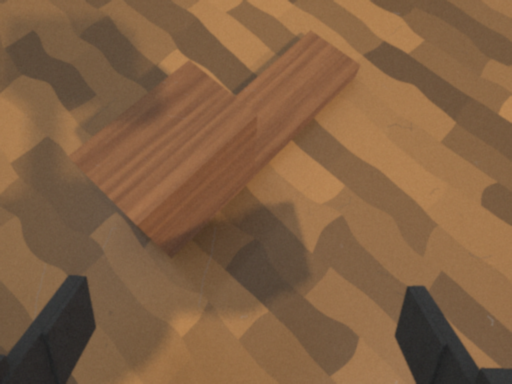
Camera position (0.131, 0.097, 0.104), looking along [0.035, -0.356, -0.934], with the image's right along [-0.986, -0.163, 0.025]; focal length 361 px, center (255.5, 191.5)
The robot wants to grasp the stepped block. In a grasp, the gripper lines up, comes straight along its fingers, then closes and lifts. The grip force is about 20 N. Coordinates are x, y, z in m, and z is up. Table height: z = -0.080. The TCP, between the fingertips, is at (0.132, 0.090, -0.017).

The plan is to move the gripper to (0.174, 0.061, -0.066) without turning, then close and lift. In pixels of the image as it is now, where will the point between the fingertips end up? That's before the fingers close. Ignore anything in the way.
(169, 234)

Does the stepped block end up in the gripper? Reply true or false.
false

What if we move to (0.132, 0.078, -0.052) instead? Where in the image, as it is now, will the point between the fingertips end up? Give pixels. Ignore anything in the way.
(251, 281)

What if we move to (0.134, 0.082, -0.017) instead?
(243, 280)
